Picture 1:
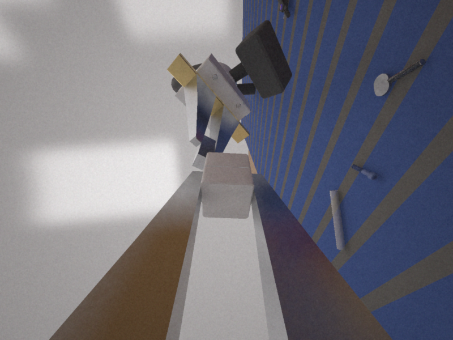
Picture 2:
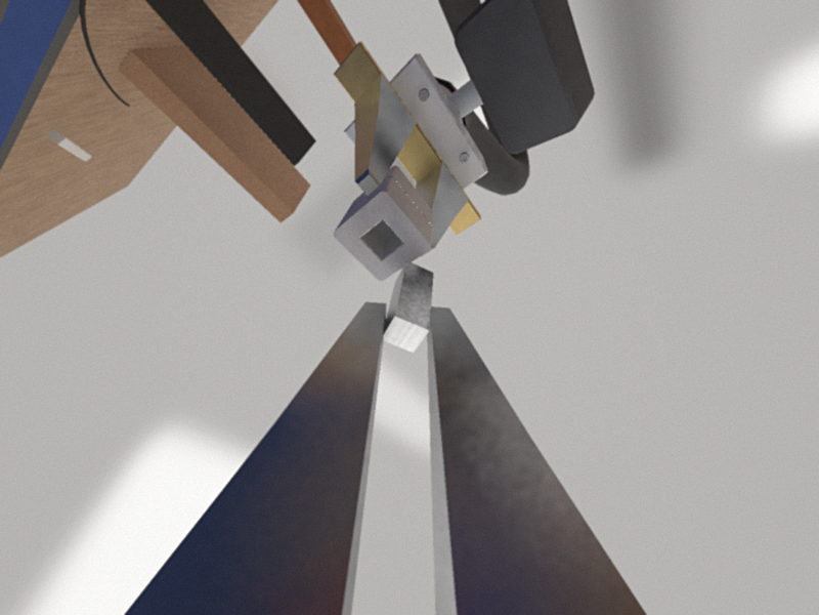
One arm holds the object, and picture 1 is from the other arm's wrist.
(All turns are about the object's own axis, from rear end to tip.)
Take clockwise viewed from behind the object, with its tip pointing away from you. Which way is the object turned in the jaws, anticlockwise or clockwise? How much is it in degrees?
Clockwise, 20°
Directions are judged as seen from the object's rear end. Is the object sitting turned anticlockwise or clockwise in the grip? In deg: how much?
Clockwise, 20°
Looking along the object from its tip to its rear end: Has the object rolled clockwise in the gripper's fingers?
No
